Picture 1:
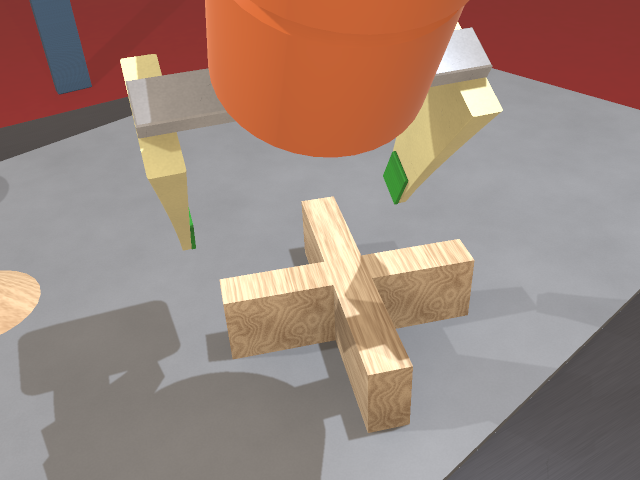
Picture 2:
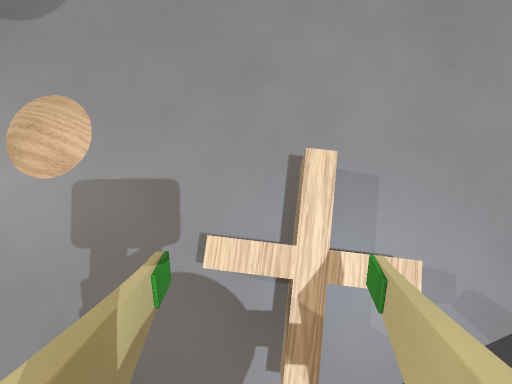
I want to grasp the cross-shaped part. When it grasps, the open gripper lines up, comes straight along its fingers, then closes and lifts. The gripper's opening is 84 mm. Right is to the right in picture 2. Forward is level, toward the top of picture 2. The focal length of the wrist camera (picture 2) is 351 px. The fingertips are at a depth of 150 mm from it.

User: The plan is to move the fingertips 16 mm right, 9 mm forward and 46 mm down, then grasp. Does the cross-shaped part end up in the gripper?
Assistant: No
